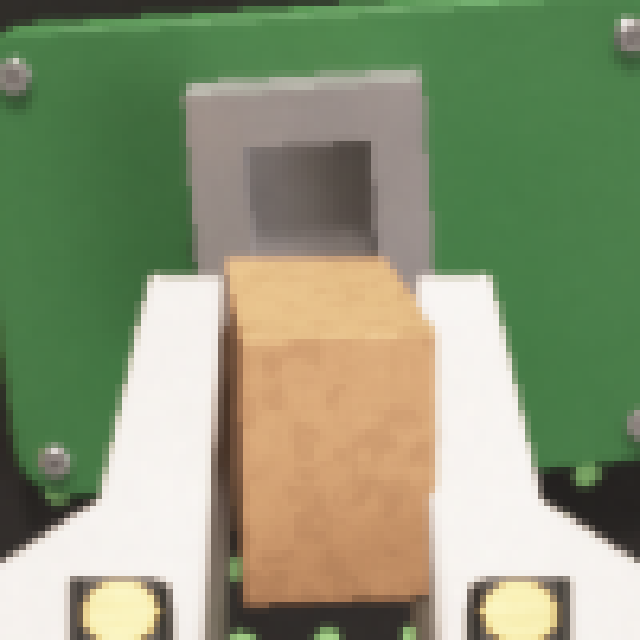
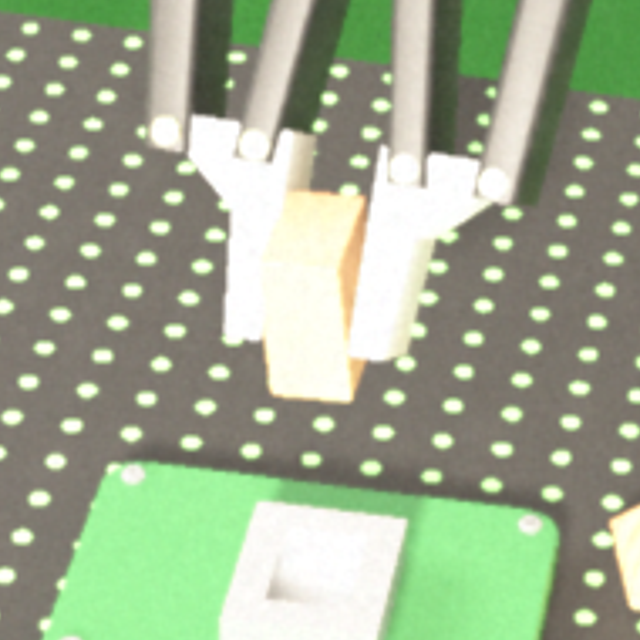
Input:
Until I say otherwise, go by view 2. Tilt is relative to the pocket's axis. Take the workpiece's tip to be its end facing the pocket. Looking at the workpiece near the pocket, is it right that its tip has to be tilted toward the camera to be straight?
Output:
Yes
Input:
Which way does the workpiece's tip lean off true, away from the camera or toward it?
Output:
Away
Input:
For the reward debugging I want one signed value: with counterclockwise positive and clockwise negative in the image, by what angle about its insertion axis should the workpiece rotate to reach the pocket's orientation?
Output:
4°
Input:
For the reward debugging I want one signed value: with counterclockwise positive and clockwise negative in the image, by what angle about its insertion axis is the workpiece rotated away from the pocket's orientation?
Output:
-4°
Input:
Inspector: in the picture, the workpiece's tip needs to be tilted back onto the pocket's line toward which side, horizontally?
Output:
Left
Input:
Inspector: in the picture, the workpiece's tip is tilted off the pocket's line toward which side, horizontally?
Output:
Right
